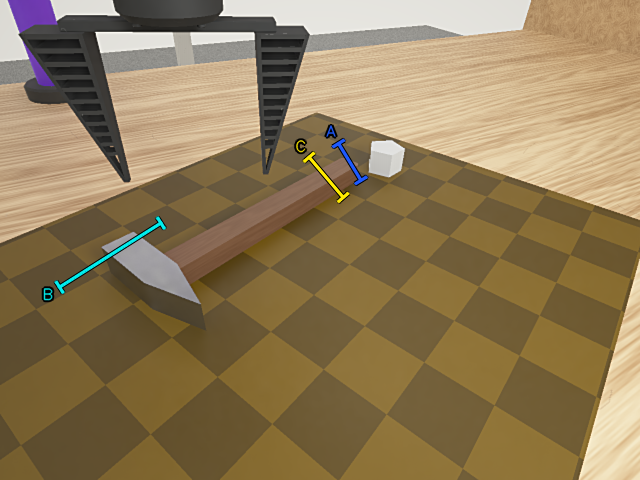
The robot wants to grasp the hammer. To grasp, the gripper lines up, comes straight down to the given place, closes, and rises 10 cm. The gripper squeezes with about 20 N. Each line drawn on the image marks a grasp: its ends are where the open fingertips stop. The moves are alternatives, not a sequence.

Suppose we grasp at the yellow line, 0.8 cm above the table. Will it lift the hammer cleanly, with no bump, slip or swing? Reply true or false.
false

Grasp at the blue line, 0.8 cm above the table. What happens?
A finger catches its edge, and pushes it aside.
